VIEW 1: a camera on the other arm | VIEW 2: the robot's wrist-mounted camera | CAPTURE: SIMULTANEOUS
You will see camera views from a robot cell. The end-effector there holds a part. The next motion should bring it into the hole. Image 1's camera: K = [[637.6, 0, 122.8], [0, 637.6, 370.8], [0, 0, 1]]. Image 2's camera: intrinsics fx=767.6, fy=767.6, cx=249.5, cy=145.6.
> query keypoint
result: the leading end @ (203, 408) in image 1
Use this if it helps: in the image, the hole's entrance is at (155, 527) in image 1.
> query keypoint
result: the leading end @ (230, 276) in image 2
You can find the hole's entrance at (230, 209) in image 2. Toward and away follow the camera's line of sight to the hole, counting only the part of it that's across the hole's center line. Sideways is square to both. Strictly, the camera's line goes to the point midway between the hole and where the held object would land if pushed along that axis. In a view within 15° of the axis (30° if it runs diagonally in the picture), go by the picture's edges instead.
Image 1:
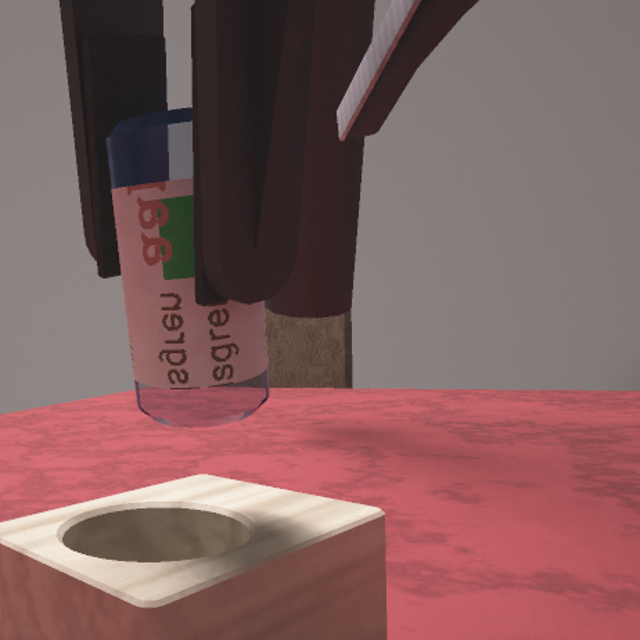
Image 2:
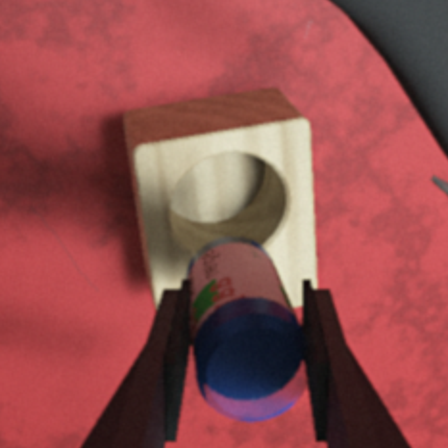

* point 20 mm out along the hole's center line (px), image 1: (150, 411)
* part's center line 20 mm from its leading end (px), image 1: (193, 293)
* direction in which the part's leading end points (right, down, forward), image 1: [0.12, 0.96, 0.25]
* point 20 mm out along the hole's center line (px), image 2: (248, 246)
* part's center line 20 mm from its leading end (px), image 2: (239, 311)
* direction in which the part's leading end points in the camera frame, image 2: [-0.12, -0.22, 0.97]
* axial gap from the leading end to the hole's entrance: 20.1 mm
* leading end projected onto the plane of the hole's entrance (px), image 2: (213, 237)
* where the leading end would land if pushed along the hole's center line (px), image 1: (207, 523)
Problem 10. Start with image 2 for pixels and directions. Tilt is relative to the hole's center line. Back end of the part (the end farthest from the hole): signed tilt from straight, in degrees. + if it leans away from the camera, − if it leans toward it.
-12°
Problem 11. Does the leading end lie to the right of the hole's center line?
no
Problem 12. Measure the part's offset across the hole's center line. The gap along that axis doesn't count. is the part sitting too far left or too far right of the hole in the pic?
too far left
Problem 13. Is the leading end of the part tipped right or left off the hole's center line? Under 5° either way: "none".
none
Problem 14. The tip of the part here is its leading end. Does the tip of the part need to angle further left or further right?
Further left
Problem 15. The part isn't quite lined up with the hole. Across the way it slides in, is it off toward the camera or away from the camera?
away
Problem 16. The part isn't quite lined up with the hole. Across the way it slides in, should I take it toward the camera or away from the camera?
toward
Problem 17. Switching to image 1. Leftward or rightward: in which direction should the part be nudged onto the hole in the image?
Leftward
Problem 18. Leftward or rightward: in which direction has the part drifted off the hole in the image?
Rightward
